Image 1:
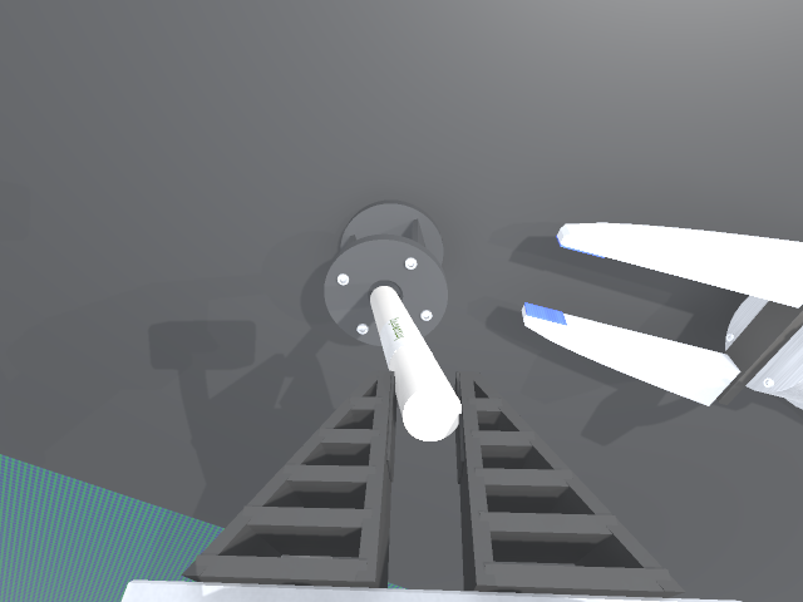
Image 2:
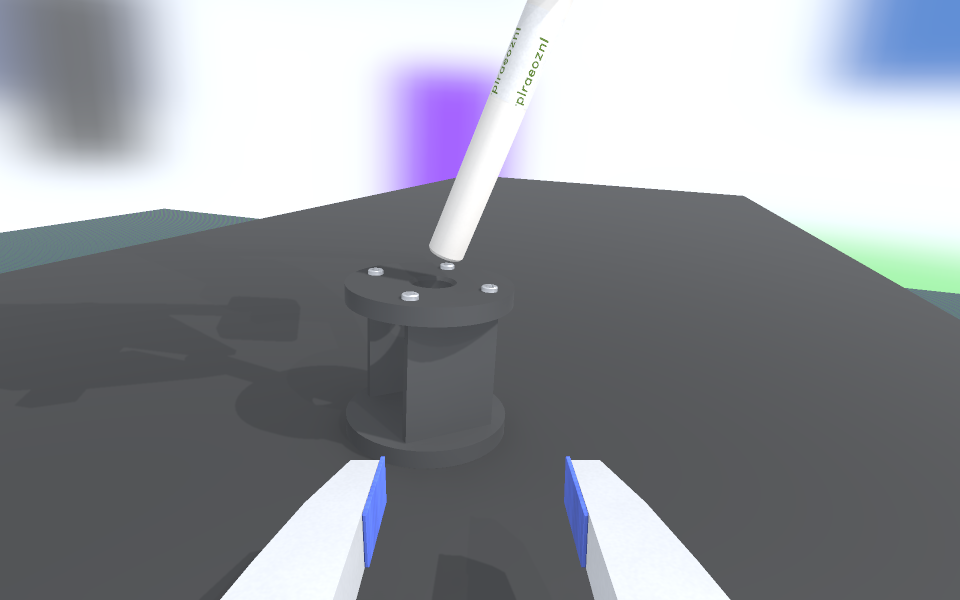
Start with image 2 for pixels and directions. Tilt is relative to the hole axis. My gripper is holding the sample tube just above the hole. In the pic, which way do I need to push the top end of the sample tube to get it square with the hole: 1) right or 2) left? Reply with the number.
2
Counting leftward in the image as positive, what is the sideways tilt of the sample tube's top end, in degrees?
-19°
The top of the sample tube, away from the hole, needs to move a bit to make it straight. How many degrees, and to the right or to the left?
19° to the left
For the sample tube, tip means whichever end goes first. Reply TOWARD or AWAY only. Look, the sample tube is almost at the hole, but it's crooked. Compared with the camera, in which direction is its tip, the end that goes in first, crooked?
AWAY
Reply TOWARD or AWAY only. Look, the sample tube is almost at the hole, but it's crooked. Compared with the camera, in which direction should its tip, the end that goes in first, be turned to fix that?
TOWARD
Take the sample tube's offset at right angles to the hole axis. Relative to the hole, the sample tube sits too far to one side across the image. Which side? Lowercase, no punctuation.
right
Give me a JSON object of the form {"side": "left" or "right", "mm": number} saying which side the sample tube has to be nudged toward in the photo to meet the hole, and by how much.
{"side": "left", "mm": 3.9}
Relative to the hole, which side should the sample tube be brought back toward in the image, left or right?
Left
